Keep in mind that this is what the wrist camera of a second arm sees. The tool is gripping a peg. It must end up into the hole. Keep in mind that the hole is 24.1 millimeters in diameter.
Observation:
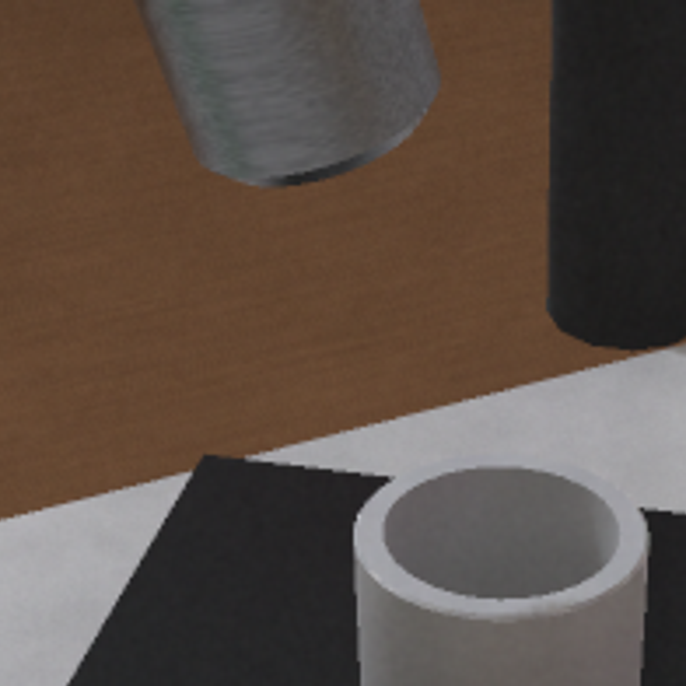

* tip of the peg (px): (323, 130)
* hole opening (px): (501, 530)
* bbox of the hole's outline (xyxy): [383, 467, 620, 599]
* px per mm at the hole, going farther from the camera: 5.5
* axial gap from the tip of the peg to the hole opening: 3.93 cm
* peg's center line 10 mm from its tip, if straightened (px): (317, 19)
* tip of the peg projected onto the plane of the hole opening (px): (343, 502)
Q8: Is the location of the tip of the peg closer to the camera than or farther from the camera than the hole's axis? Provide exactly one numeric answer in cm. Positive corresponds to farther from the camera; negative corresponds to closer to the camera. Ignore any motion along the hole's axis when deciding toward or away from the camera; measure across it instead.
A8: 0.55
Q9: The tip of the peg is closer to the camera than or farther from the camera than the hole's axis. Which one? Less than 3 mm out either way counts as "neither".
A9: farther
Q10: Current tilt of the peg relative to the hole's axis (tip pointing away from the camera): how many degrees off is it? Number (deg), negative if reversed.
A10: 1.9
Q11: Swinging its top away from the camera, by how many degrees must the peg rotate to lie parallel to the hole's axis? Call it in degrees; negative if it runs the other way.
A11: 1.9
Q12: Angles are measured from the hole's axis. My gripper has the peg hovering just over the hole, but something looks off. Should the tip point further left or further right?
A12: Further left.
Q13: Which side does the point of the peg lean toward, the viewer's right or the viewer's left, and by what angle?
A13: The viewer's right, 15.2°
